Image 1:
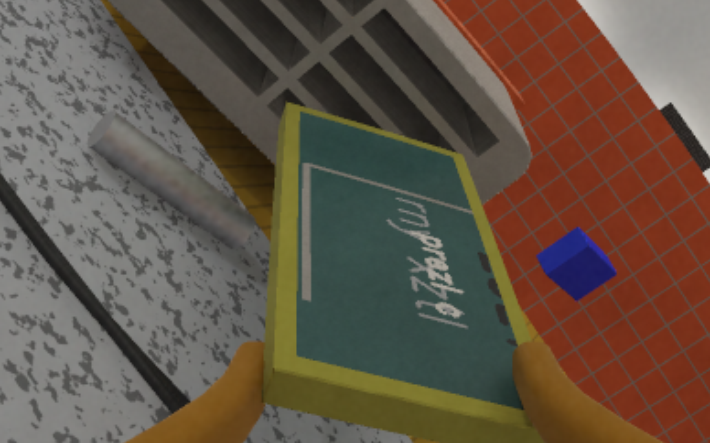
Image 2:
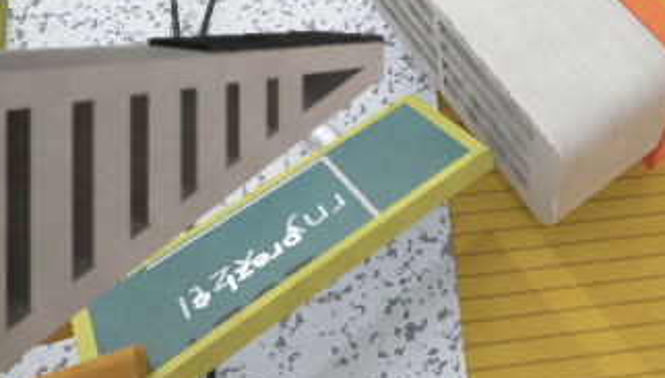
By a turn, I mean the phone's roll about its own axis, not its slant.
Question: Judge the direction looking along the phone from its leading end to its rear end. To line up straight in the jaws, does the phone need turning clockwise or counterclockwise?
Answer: Clockwise
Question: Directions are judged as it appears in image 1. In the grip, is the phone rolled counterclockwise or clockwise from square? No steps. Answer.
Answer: Clockwise
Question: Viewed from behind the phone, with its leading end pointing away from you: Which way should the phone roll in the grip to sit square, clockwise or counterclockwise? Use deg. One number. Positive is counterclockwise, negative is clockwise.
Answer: 20
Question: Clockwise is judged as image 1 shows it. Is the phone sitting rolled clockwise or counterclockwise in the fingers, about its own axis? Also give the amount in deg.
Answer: Clockwise, 20°
